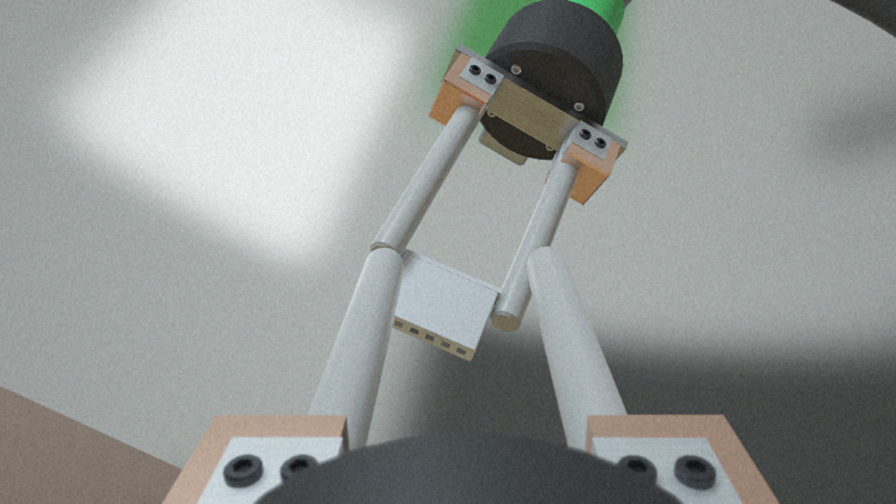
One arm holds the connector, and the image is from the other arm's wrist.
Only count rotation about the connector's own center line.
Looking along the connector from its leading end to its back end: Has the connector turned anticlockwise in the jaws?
yes
